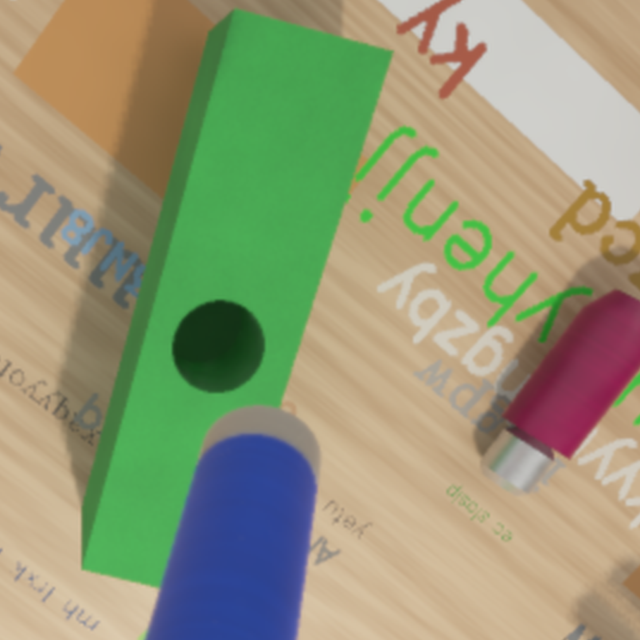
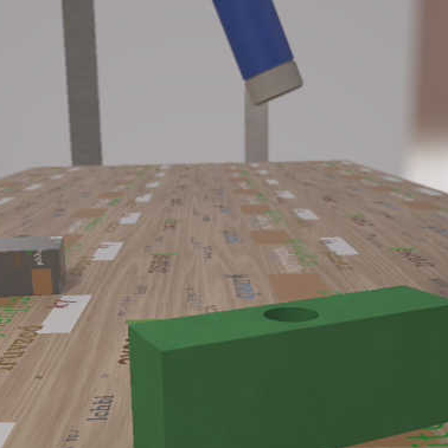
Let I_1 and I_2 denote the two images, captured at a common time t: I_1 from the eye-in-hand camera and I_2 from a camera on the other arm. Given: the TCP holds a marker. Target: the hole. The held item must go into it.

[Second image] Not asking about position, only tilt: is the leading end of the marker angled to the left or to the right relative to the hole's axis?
right
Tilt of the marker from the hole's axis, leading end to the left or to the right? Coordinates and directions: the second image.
right
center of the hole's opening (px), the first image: [218, 347]
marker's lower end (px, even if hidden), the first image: [261, 455]
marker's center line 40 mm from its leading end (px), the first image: [225, 619]
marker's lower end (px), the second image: [279, 96]
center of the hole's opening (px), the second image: [290, 314]
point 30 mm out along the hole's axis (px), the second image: [291, 230]
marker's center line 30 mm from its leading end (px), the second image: [244, 7]
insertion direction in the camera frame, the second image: [0.02, 0.97, 0.23]
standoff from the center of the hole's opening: 75 mm
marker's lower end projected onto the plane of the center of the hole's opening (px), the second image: [278, 315]
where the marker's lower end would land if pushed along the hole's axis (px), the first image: [208, 366]
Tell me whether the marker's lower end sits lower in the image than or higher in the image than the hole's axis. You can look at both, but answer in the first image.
lower
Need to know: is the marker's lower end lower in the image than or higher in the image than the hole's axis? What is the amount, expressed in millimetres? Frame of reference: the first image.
lower, 4 mm
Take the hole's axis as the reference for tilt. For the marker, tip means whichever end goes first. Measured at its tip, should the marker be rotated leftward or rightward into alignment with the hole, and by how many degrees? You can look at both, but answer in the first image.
Leftward, 13°
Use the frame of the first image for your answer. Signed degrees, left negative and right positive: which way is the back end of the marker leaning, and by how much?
-13°
